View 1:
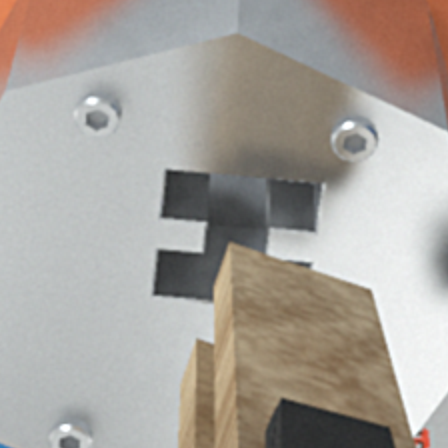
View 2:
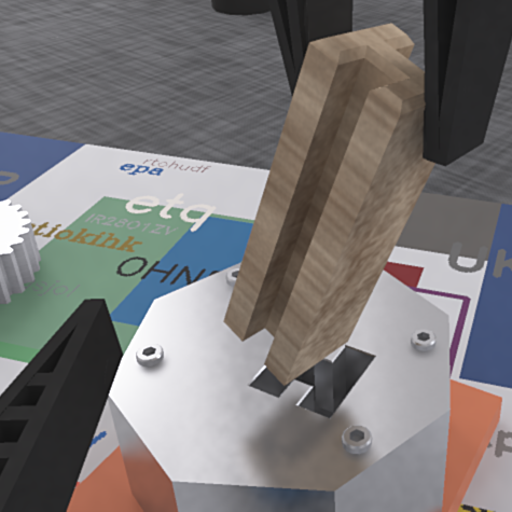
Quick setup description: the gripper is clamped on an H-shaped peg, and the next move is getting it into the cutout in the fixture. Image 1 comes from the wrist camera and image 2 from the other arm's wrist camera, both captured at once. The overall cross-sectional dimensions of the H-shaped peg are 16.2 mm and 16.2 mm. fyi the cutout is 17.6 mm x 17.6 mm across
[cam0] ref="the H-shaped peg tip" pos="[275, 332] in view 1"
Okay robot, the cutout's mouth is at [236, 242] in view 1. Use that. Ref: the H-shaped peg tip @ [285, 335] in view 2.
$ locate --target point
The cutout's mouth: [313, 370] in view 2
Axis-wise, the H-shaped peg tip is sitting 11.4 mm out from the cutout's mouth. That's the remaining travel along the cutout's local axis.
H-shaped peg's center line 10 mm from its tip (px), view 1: [279, 369]
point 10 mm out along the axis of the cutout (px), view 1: [234, 301]
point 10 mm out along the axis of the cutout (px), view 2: [311, 330]
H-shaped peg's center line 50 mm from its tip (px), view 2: [373, 116]
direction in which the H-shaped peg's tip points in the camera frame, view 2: [-0.34, 0.72, 0.60]
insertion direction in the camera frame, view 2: [-0.02, 0.86, 0.51]
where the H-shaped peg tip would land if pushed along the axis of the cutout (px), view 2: [289, 381]
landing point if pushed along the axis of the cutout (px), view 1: [275, 263]
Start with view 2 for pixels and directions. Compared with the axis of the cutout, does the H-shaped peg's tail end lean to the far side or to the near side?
near side
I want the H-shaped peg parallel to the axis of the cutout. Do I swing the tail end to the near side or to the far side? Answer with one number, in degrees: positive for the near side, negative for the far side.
-12.0
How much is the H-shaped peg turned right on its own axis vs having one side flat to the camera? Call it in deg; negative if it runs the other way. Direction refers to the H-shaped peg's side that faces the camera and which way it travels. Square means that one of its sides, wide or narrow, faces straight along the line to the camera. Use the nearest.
-30.1
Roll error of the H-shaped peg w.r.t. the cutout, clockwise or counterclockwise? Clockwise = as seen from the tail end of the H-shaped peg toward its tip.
clockwise
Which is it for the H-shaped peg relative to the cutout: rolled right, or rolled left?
left
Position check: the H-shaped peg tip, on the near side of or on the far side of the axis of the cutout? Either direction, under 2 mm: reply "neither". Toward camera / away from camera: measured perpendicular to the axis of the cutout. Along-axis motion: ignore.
near side
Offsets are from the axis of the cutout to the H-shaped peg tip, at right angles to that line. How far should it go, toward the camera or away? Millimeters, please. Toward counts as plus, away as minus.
-2.5 mm
